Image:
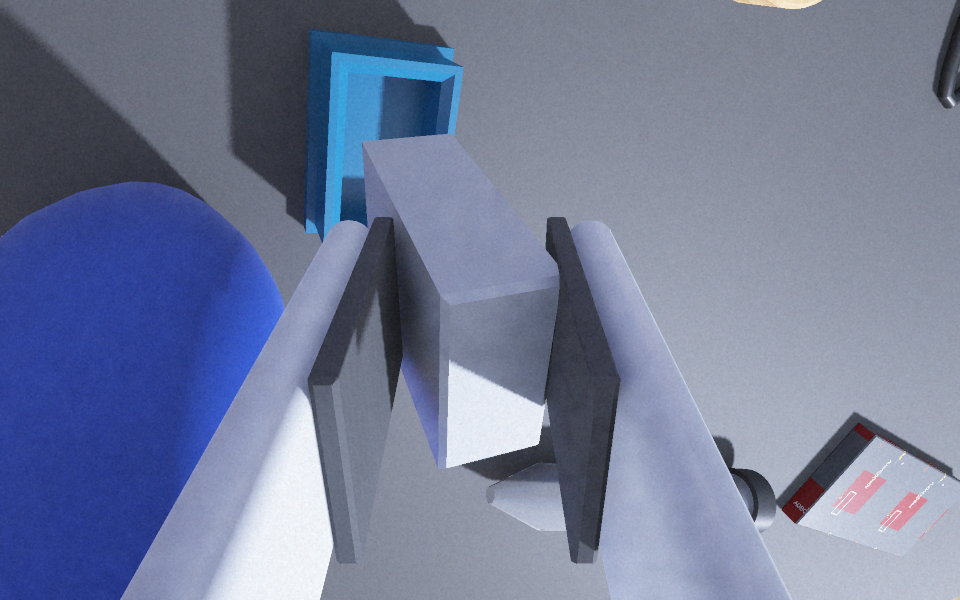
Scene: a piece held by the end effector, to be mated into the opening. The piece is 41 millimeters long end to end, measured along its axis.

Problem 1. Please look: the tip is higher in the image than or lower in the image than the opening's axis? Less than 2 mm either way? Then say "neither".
neither
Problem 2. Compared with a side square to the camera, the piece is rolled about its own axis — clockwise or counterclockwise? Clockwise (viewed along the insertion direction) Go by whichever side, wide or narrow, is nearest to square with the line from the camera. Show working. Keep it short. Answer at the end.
Across its tip, its midline runs from [371, 218] to [443, 209]
Square to the camera, that would run from [375, 231] to [441, 196]
So it's rolled about 23° clockwise
Answer: Clockwise
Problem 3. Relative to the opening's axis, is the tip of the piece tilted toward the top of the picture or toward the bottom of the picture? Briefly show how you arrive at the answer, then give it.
Tip at [408, 214]
30 mm back along its center line: [467, 324]
If it were straight, that would be at [471, 300]
The difference has a component of 24.3 px toward the bottom of the picture
At about 6.74 px/mm, that's 24.3 / 6.74 = 3.6 mm
Its back end leans asin(3.6 / 30) = 7° that way, so its tip points toward the top of the picture
Answer: Up
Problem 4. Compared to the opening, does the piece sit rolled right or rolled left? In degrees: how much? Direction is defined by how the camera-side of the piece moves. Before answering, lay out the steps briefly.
Across its tip, its midline runs from [371, 218] to [443, 209]
Matched to the opening, that would run from [371, 213] to [443, 214]
So it's rolled about 9° left
Answer: Left, 9°
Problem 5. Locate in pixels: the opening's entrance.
[391, 159]
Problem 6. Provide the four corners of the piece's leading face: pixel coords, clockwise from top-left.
[366, 144], [444, 137], [442, 272], [375, 283]
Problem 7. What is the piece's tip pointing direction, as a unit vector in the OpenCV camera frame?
[-0.34, -0.57, 0.75]
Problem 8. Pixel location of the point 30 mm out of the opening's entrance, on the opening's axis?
[434, 210]
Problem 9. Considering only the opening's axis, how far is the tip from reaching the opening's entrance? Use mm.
32.4 mm
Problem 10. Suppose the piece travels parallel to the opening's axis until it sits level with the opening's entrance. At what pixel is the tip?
[366, 157]
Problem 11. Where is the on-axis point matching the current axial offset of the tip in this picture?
[438, 215]
